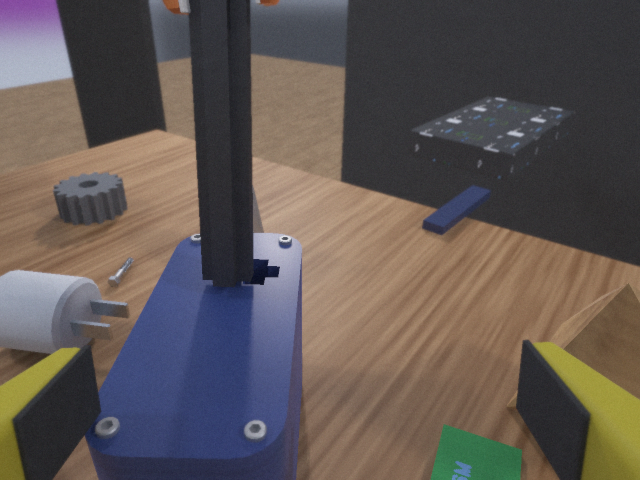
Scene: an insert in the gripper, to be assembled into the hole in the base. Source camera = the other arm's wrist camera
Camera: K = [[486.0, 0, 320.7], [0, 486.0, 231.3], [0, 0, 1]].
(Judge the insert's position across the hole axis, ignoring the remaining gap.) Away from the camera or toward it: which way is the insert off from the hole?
toward
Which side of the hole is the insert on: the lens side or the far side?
the lens side
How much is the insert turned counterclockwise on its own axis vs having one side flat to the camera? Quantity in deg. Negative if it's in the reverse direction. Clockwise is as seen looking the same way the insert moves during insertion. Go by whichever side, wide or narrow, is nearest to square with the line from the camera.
-12
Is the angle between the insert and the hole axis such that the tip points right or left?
Left
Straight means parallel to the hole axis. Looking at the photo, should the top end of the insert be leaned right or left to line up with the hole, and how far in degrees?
Left, 3°
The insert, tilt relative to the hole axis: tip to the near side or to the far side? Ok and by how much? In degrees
Near side, 9°
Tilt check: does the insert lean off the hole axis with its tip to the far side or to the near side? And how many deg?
Near side, 9°
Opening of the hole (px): (256, 271)
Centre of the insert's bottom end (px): (228, 276)
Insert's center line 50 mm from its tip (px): (222, 82)
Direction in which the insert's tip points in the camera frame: [-0.04, 0.94, 0.34]
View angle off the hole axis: 57°
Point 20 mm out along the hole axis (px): (252, 207)
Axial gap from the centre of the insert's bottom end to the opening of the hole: 2.3 mm
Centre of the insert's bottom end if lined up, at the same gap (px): (255, 264)
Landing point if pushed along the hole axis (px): (229, 283)
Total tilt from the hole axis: 9°
